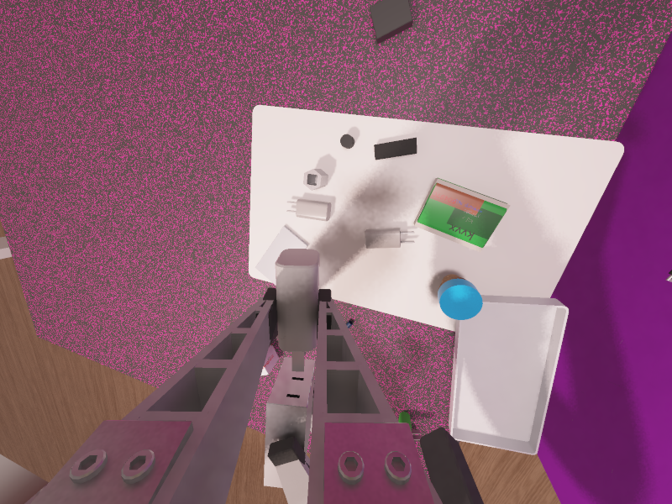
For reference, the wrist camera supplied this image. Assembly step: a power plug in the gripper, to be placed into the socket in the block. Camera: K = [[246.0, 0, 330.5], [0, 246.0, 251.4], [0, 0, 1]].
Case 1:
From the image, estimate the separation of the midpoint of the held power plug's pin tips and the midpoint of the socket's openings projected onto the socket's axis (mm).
11 mm

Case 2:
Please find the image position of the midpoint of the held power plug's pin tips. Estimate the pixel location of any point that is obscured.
[299, 362]

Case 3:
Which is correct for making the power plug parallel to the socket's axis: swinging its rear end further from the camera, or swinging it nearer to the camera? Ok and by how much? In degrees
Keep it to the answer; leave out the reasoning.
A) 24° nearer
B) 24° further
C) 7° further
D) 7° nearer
C

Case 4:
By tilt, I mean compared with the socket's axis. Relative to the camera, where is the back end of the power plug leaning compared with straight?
Toward the camera

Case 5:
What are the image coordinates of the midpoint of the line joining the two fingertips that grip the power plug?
[299, 299]

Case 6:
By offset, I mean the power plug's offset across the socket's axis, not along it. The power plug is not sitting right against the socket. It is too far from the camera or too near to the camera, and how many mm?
Too far from the camera, by 5 mm.

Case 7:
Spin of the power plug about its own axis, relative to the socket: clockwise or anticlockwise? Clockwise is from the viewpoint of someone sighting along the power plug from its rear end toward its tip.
Anticlockwise

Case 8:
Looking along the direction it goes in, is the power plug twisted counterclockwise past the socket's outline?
Yes.

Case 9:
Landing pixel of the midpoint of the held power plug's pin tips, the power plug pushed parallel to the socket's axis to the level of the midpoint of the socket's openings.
[298, 380]

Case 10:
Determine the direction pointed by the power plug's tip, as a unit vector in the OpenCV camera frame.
[-0.04, 0.95, 0.32]

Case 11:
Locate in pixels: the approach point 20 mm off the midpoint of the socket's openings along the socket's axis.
[297, 354]

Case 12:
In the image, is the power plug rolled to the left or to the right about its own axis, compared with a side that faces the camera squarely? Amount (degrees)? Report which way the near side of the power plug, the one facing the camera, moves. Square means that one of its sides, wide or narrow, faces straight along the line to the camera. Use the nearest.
Left, 6°

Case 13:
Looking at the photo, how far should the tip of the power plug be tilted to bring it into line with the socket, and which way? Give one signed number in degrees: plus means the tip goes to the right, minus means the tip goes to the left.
-3°

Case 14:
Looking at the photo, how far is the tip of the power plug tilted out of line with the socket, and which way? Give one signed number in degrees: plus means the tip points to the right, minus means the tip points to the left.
3°

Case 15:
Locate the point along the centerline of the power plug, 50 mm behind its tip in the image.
[298, 280]

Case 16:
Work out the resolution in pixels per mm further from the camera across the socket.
1.4

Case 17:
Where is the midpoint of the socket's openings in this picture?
[295, 386]

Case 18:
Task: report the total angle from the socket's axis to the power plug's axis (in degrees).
8°
